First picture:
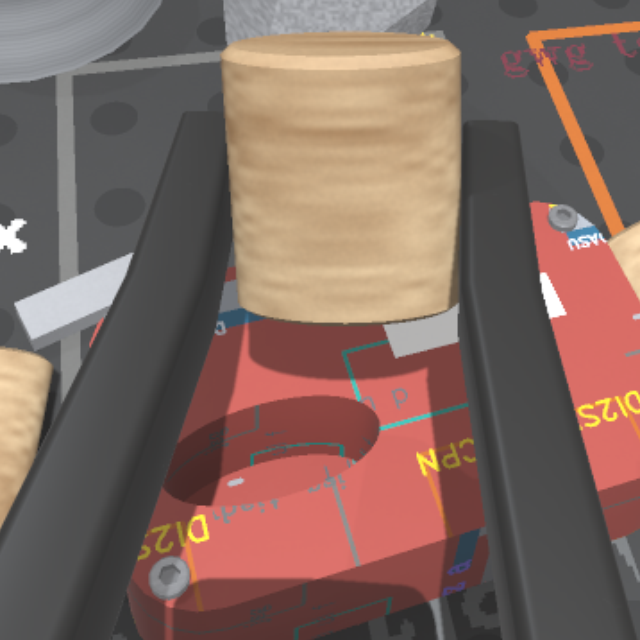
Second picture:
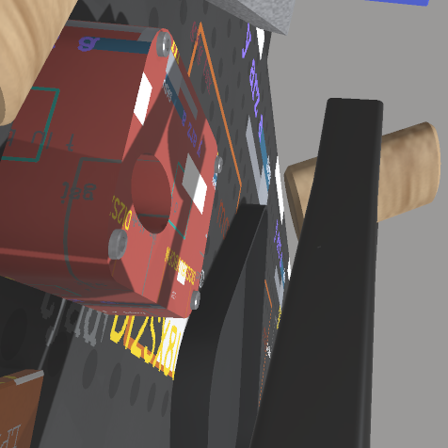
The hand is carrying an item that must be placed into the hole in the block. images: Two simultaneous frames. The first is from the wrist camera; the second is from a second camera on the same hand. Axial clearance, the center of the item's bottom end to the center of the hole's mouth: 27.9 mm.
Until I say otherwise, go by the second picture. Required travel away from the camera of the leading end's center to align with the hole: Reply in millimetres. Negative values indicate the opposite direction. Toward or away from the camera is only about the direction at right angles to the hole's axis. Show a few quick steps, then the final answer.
The second picture: leading end at (292, 211), hole at (153, 195)
The first picture: leading end at (350, 306), hole at (272, 448)
Let g be the gap along the axis, d the offset away from the second picture's camera, and s the offset downward in the second picture
s ≈ 1.4 mm
In the second picture it looks 29.7 mm out along the axis: 0.96 g + 0.27 d = 29.7
In the first picture it looks 9.7 mm across the axis (right is positive): 0.87 d + 0.49 s = 9.7
Solving: g = 28.0 mm, d = 10.4 mm
So: -10.4
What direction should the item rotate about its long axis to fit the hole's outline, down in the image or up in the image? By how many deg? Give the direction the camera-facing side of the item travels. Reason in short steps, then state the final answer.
Across its leading end, its midline runs from (286, 196) to (298, 226)
Matched to the hole, that would run from (286, 192) to (299, 229)
So it's rolled about 21° up in the image
So: Down, 21 degrees
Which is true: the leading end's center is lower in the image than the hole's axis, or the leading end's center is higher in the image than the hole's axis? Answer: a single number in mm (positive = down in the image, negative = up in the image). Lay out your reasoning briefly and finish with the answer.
Leading end at (292, 211), hole at (153, 195)
Gap along the axis ≈ 27.9 mm
Pushed straight in, it lands at (165, 202)
Its miss has a component of 6.6 px down in the image
Scale that way ≈ 4.74 px/mm
Offset = 6.6 / 4.74 = 1.4 mm
So: 1.4
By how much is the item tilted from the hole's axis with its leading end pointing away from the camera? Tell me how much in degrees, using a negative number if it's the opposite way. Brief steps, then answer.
If it were straight, the item would be seen about 86° from end-on
It's seen about 95° from end-on
Its tail end leans 95 - 86 = 9° away from the camera, so its leading end points toward the camera
So: -9
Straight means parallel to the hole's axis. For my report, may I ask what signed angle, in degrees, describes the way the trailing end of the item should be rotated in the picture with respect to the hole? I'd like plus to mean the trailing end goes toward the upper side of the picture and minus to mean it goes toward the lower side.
-23°
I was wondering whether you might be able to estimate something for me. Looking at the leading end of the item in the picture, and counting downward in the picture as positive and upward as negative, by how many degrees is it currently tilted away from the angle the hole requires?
+23°
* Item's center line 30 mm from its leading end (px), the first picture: (341, 84)
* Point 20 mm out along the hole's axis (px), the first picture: (273, 370)
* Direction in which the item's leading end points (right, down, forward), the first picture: [0.01, 0.95, 0.32]
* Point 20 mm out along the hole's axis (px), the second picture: (251, 201)
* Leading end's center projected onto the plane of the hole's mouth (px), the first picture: (341, 421)
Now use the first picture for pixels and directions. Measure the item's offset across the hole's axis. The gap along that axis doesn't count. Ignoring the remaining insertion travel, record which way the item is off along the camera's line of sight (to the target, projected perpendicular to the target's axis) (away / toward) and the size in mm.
Away, 4.3 mm
